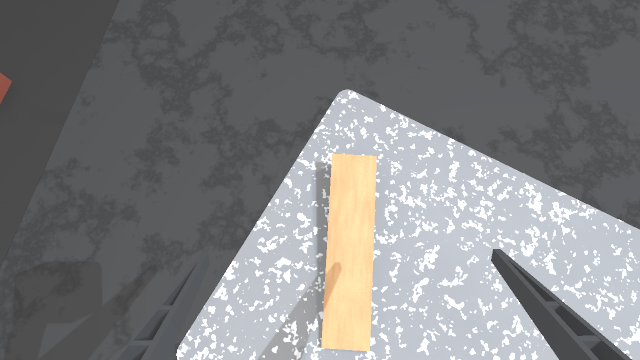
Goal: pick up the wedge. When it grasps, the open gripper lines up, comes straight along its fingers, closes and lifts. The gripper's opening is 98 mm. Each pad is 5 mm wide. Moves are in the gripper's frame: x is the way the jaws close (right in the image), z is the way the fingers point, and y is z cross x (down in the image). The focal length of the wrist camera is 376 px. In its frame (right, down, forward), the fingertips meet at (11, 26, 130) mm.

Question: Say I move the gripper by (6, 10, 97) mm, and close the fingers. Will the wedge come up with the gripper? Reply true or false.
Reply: false

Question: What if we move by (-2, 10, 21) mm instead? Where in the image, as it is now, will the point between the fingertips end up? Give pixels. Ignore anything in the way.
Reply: (340, 249)

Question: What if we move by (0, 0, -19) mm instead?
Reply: (355, 291)

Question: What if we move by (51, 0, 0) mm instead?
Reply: (496, 254)
